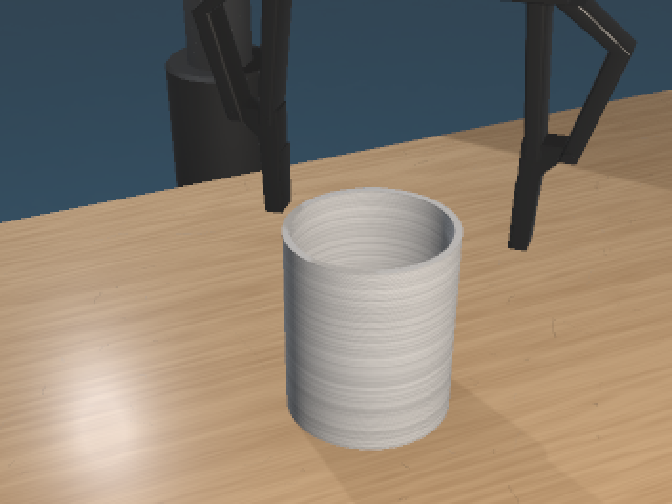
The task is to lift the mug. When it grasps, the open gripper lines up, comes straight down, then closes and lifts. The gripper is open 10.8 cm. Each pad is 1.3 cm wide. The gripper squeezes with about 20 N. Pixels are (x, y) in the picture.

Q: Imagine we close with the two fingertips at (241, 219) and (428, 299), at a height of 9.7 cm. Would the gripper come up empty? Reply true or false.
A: true
